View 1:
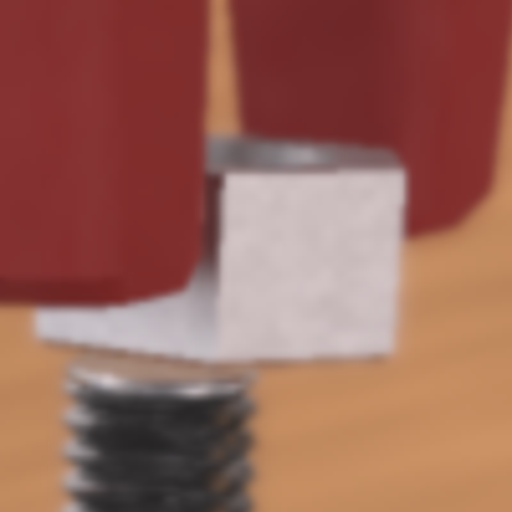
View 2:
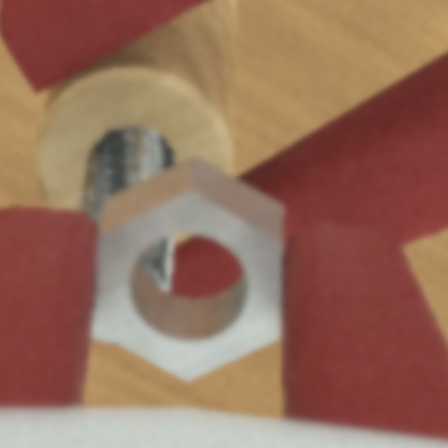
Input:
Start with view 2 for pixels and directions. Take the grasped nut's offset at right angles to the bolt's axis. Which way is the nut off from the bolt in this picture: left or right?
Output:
right

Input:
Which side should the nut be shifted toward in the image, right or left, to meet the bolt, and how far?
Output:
Left, 4.1 mm

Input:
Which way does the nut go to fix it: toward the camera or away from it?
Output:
Away from the camera, 4.5 mm.

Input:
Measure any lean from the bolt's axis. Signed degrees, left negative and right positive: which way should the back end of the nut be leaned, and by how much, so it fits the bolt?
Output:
+2°

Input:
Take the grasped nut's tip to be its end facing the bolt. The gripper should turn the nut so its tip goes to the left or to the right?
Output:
So the tip goes to the left.

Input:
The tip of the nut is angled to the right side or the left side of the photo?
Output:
It is angled to the right side.
